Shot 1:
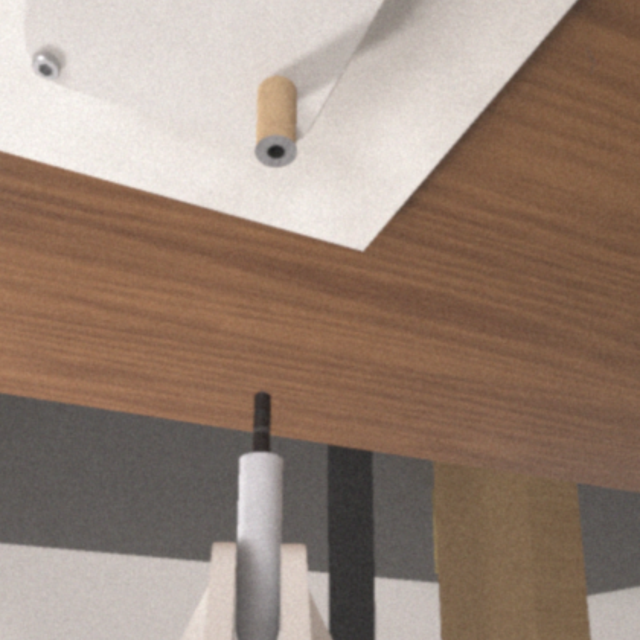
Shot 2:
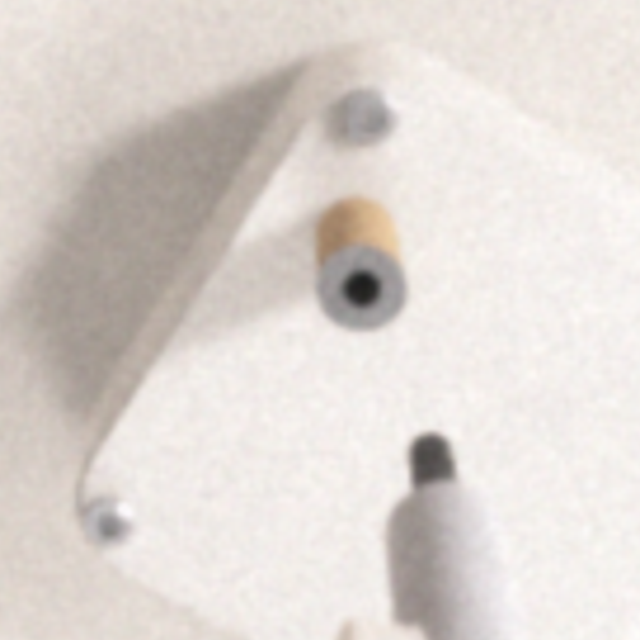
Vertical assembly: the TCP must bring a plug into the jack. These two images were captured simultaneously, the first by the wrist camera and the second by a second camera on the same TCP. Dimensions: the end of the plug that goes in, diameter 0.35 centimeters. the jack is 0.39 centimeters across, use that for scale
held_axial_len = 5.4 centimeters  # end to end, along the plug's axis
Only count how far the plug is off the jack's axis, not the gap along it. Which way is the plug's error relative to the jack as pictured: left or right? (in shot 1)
Left
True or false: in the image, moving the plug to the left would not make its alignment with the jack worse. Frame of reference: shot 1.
False
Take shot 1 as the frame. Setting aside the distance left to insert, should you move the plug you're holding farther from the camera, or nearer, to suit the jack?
Nearer
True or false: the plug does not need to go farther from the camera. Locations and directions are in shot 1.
True
